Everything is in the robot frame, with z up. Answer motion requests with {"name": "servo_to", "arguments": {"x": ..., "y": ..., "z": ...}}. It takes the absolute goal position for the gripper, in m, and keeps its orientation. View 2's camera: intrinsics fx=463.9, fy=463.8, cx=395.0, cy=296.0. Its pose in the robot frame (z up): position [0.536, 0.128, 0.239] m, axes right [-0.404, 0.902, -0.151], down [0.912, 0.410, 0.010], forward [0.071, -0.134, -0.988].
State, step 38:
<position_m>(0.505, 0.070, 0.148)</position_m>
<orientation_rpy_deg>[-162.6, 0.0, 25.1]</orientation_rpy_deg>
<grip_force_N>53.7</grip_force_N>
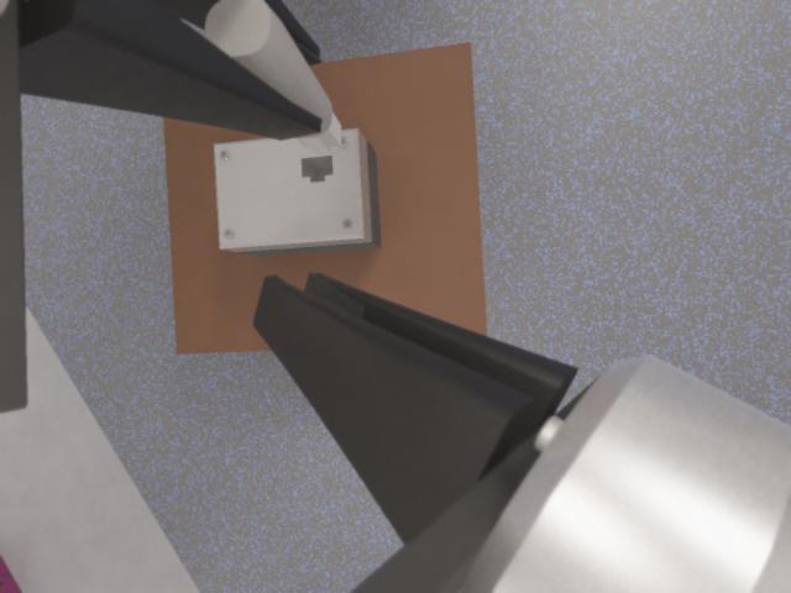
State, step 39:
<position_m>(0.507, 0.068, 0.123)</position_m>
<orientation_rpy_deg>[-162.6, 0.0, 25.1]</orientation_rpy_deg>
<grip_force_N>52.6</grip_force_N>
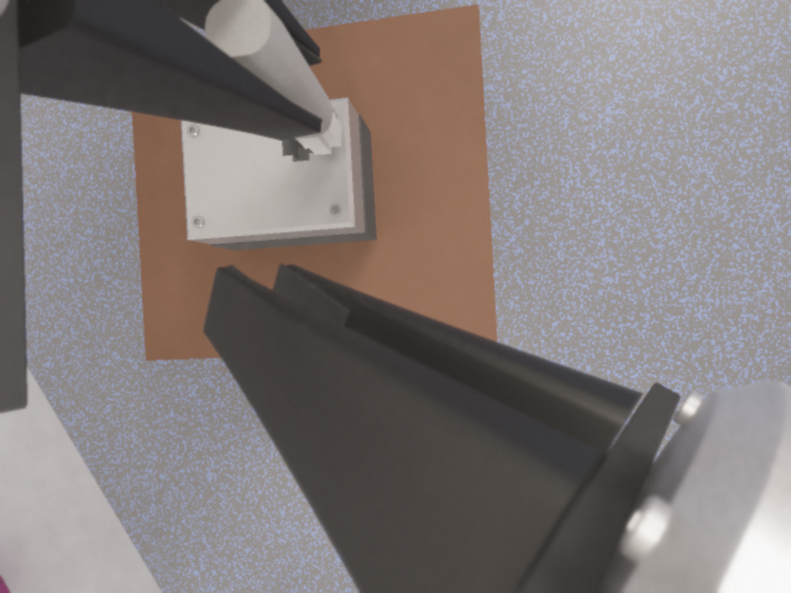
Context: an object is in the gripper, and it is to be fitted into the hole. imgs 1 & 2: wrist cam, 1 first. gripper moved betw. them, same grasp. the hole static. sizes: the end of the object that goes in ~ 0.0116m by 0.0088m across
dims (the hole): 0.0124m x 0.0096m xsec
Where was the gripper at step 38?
(0.505, 0.070, 0.148)
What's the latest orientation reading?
[-162.6, 0.0, 25.1]
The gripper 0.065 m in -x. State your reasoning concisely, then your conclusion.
Now at (0.507, 0.068, 0.123)
Move by (-0.065, 0.000, 0.000)
x: 0.507 - 0.065 = 0.442
y: 0.068 + 0.000 = 0.068
z: 0.123 + 0.000 = 0.123
Answer: {"name": "servo_to", "arguments": {"x": 0.442, "y": 0.068, "z": 0.123}}
